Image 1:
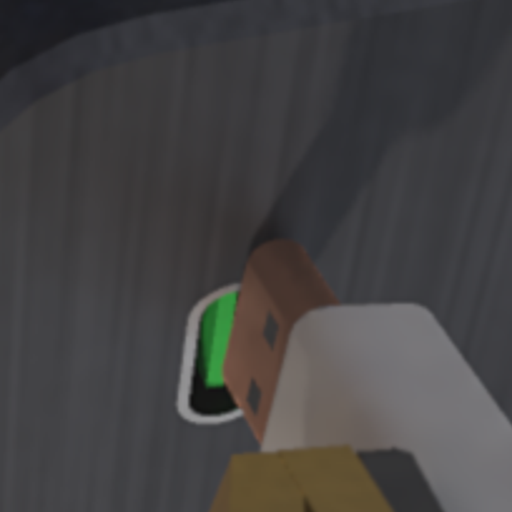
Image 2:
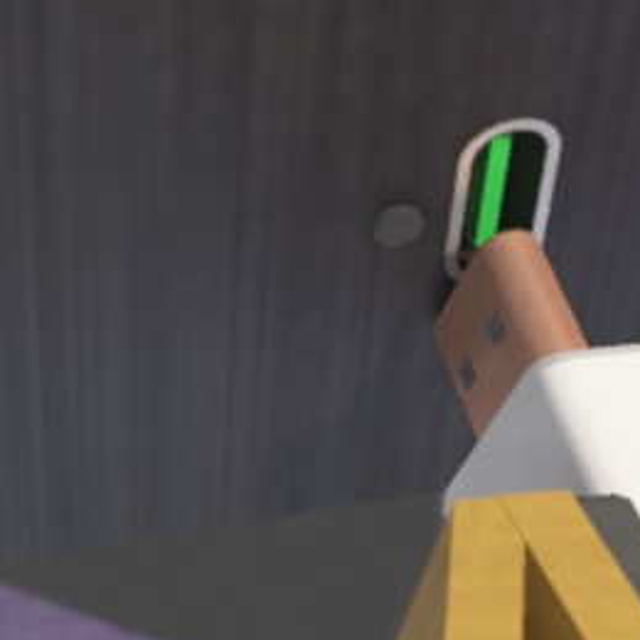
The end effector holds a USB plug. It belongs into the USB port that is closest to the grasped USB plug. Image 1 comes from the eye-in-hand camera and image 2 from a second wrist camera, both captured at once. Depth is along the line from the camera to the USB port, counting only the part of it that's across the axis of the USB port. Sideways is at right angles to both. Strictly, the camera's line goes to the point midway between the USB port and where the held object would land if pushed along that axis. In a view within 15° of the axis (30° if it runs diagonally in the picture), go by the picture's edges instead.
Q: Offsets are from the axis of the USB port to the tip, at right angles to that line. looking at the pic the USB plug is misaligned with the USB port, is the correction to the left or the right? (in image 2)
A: to the right

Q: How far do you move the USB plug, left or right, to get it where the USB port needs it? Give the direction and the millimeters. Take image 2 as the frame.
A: 2.2 mm right

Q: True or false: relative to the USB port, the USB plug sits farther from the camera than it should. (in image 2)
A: True

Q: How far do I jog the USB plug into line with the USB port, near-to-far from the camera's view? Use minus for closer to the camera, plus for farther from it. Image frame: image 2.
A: -3.2 mm

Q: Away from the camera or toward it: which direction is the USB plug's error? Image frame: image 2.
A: Away from the camera.

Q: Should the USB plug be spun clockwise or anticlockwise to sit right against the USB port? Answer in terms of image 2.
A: anticlockwise

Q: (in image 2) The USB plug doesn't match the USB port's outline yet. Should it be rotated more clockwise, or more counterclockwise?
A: It should be rotated more counterclockwise.

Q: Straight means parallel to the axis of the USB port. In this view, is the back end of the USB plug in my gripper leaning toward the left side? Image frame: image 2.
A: Yes

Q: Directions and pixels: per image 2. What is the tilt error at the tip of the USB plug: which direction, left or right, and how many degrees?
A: Right, 4°

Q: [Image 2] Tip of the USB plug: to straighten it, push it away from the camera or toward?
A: Away
